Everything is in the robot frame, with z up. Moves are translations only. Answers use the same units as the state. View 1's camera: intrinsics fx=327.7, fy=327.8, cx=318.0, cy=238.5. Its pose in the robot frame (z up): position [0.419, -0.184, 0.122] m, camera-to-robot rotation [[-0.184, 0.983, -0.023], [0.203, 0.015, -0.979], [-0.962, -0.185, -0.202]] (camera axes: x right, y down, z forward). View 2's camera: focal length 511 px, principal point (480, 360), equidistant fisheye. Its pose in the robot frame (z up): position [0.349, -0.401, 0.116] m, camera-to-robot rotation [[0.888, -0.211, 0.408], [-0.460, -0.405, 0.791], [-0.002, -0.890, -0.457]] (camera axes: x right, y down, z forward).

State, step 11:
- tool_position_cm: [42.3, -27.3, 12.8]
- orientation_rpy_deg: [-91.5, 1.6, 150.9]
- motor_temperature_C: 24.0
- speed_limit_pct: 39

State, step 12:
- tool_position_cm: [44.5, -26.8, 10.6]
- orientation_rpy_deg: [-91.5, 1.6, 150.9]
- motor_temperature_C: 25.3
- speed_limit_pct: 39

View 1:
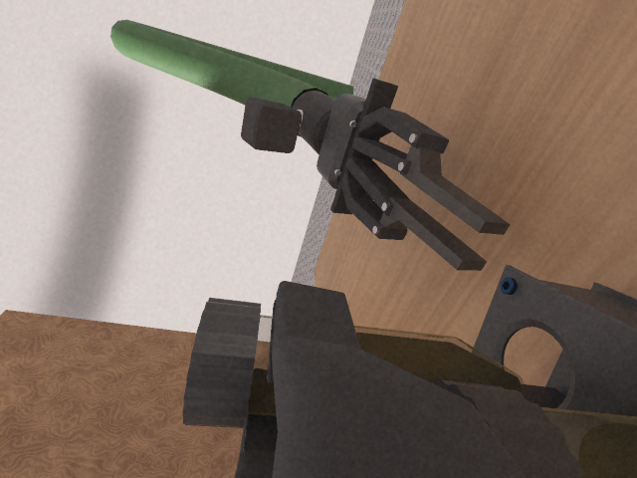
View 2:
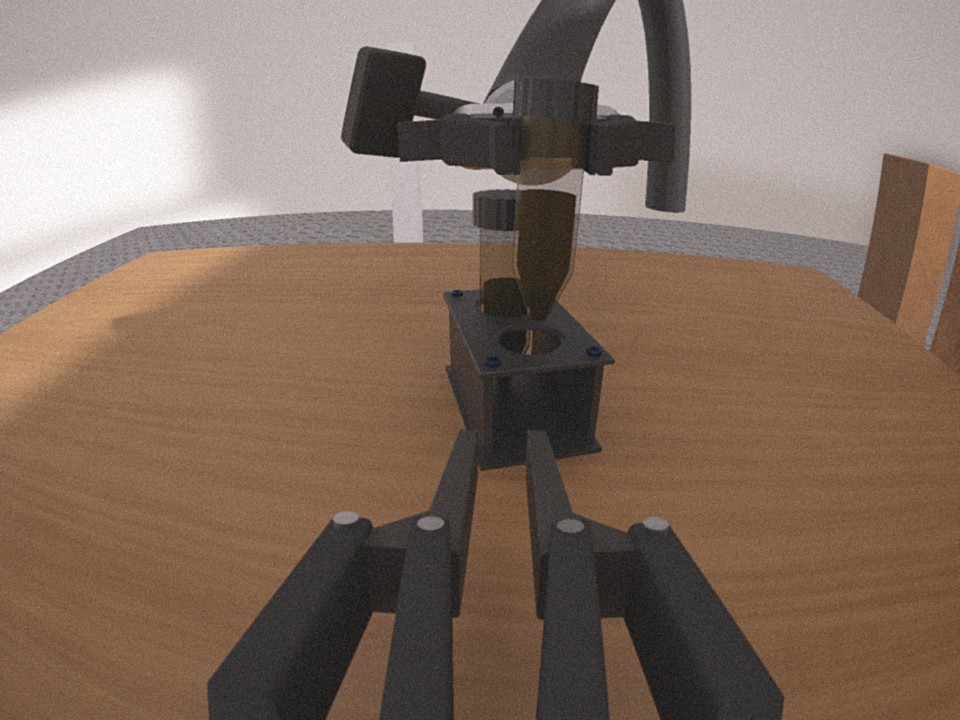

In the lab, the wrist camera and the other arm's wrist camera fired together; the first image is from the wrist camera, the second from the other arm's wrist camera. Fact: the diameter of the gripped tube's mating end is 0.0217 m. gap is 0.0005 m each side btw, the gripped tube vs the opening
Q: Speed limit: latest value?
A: 39%
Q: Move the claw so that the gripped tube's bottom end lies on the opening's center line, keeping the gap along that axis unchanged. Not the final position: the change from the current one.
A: [-0.5, -0.2, 0.0]
